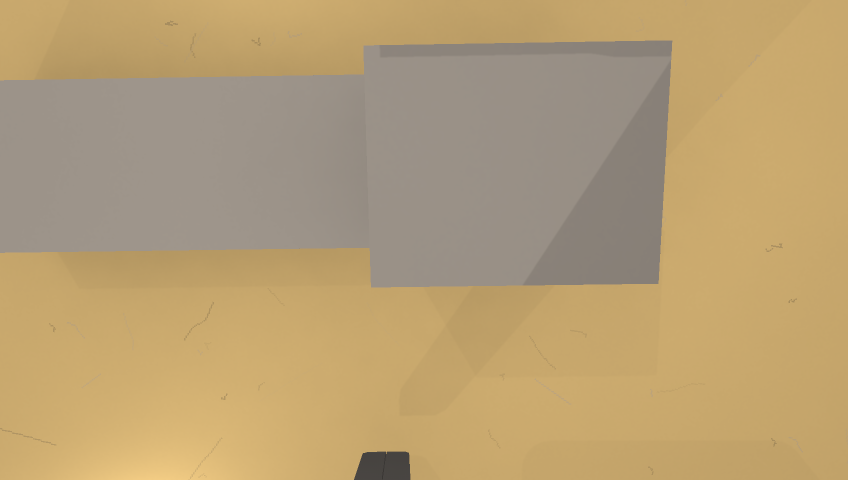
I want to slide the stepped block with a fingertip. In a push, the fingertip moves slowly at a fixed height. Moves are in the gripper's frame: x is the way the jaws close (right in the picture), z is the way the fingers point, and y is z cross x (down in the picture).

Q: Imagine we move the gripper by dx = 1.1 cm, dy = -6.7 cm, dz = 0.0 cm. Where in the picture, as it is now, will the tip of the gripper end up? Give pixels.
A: (432, 149)

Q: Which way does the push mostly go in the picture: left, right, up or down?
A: up

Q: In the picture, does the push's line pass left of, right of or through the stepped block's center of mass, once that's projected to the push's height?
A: Right of it

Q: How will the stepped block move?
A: It slides, and turns counterclockwise by about 15° (seen from above).
